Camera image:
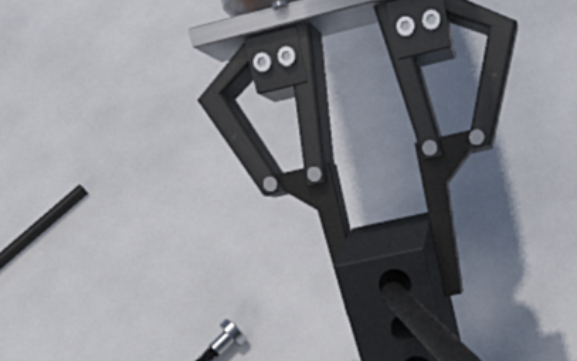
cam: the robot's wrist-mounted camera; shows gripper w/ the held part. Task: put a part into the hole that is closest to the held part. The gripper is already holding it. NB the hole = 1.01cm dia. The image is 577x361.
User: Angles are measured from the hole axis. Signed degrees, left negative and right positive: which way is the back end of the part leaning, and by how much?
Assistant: +17°
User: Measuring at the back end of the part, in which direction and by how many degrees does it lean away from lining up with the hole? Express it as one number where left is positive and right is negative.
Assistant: -17°
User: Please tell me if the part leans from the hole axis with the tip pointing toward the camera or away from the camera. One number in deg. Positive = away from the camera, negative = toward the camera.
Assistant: 11
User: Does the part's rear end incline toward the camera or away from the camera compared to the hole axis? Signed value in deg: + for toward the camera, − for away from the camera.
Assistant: 11
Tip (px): x=392, y=293
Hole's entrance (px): x=395, y=284
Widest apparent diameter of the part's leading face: 24 px
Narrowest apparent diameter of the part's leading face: 23 px
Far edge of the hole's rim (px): x=390, y=299
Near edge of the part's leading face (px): x=395, y=282
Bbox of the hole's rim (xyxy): [378, 268, 411, 300]
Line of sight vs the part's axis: 19°
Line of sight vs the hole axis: 20°
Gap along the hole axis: 7 mm
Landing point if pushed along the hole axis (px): x=395, y=285
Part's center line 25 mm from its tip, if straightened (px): x=383, y=326
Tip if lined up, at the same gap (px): x=392, y=292
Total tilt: 20°
